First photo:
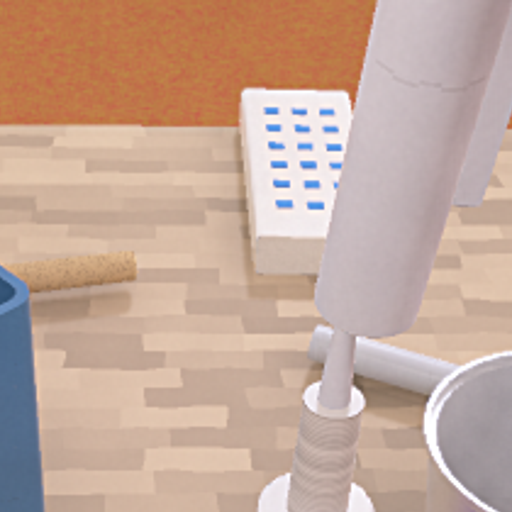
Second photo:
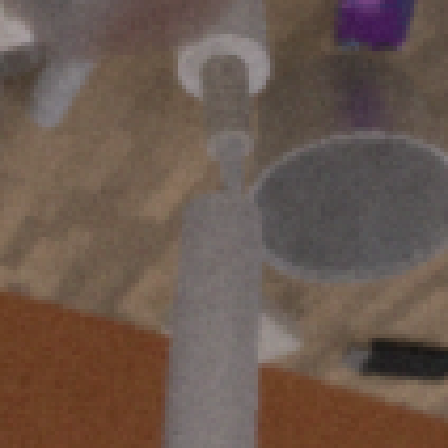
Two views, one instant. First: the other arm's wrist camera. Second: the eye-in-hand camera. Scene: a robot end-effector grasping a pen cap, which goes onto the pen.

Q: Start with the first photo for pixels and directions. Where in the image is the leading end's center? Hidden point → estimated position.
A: [365, 305]
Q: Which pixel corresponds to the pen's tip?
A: [347, 316]
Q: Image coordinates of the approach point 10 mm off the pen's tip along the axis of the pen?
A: [362, 218]
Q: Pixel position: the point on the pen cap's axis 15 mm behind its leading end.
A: [403, 158]
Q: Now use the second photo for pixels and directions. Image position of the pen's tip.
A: [233, 202]
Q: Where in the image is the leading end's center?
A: [222, 216]
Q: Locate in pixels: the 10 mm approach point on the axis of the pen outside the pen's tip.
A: [238, 267]
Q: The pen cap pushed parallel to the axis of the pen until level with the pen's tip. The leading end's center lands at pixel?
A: [222, 206]
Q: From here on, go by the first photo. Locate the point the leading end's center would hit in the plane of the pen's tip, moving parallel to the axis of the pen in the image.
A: [362, 321]
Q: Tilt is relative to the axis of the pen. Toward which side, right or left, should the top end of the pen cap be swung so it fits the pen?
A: left
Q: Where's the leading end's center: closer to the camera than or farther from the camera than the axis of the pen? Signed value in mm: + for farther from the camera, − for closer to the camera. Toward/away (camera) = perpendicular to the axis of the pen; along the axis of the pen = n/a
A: -0.5
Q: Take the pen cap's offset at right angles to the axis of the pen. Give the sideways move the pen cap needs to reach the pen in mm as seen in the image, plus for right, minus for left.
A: -1.5 mm
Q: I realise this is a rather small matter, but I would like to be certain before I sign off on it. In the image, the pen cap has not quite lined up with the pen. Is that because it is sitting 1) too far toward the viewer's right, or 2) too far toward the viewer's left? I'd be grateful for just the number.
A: 1
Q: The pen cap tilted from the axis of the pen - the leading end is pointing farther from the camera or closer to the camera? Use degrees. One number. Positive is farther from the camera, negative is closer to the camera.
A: 4
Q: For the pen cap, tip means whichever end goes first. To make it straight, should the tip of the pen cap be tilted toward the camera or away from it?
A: The tip should be tilted 4° toward the camera.
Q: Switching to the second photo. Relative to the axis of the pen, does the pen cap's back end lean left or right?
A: Left
